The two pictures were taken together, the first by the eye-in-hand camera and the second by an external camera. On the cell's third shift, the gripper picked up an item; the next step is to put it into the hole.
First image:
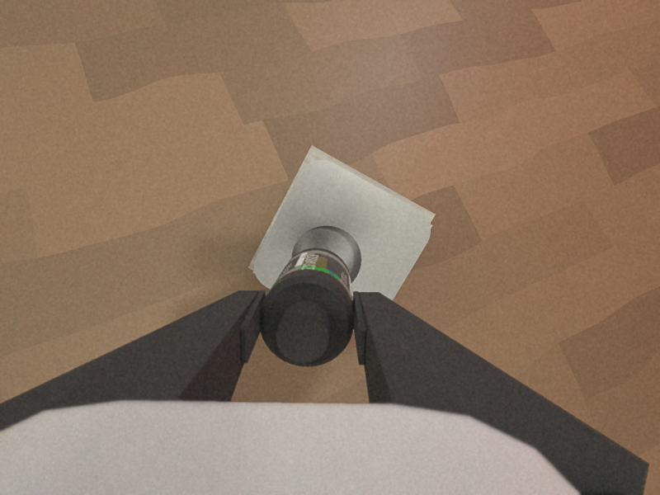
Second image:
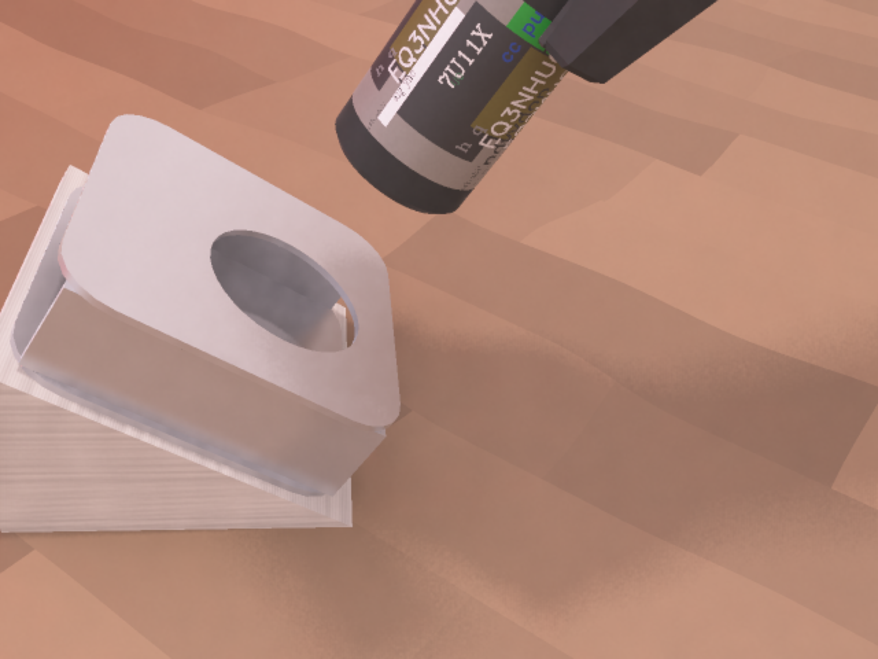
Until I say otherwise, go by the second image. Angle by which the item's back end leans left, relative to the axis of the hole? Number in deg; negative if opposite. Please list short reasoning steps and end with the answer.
Leading end at [394, 168]
30 mm back along its center line: [478, 54]
If it were straight, that would be at [480, 53]
The difference has a component of 1.3 px left
At about 5.14 px/mm, that's 1.3 / 5.14 = 0.3 mm
Its back end leans asin(0.3 / 30) = 1° that way, so its leading end points right
=> 1
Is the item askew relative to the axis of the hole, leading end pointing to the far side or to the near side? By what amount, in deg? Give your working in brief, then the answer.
If it were straight, the item would be seen about 70° from end-on
It's seen about 67° from end-on
Its back end leans 70 - 67 = 3° to the near side, so its leading end points to the far side
=> 3° to the far side
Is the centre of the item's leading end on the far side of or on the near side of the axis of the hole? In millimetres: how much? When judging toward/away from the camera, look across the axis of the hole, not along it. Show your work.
The second image: leading end at [394, 168], hole at [287, 289]
The first image: leading end at [316, 280], hole at [326, 260]
Let g be the gap along the axis, d the offset away from the second image's camera, and s the offset to the right in the second image
s ≈ 3.0 mm
In the second image it looks 33.8 mm out along the axis: 0.87 g + 0.49 d = 33.8
In the first image it looks -4.2 mm across the axis (right is positive): 0.71 d - 0.7 s = -4.2
Solving: g = 40.5 mm, d = -3.0 mm
=> 3.0 mm to the near side
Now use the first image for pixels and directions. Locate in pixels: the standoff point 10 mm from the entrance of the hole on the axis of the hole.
[326, 264]
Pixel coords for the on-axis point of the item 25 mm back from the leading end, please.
[312, 295]
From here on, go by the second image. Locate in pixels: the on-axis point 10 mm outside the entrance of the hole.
[310, 258]
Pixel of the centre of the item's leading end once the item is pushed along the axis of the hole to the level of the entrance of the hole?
[293, 302]
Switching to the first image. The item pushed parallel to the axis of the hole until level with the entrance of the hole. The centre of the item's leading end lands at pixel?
[318, 260]
